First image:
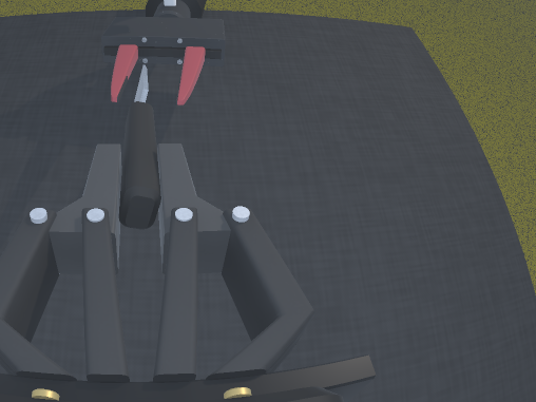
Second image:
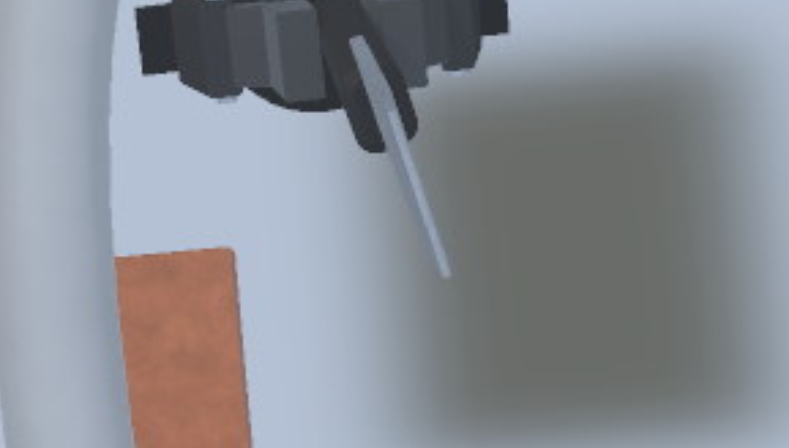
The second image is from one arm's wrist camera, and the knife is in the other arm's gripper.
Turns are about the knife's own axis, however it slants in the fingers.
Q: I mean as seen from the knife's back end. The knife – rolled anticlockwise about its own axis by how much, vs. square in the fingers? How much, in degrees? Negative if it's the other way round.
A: -13
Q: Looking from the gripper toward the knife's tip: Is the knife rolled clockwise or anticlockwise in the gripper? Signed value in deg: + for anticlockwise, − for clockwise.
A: -13
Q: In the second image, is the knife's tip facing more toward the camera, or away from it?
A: Toward
